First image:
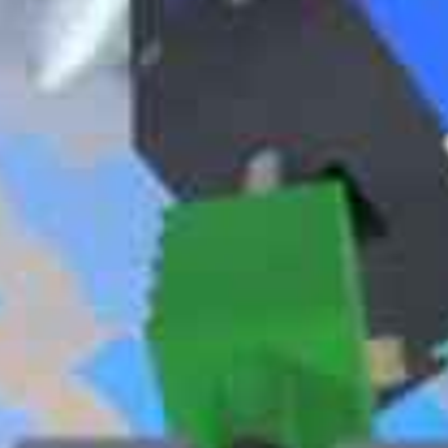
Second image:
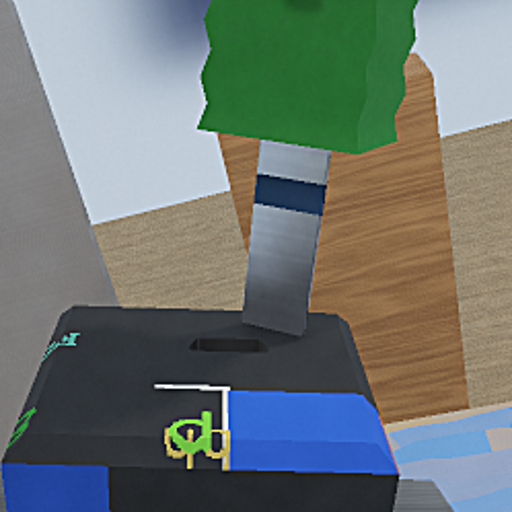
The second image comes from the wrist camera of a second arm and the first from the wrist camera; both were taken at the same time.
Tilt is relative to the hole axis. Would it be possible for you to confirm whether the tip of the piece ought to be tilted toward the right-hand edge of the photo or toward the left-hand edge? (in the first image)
It ought to be tilted toward the left-hand edge.
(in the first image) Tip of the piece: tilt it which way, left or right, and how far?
4.4° to the left
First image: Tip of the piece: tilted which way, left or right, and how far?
4.4° to the right
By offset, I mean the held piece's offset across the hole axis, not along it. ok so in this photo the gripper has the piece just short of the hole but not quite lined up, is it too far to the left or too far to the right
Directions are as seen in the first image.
too far to the left
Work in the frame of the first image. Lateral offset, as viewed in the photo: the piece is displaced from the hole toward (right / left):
Left
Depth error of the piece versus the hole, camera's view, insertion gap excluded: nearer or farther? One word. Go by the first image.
nearer
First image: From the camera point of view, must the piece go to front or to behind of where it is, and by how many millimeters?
To behind, 3 mm
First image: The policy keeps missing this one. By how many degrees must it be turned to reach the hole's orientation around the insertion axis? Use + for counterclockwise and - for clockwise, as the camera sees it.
26.2°
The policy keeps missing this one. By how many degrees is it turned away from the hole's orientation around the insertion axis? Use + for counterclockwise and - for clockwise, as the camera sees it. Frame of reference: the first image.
-26.2°
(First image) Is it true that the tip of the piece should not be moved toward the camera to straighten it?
No
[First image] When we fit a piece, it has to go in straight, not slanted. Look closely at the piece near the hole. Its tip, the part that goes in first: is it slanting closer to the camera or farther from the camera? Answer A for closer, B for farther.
B
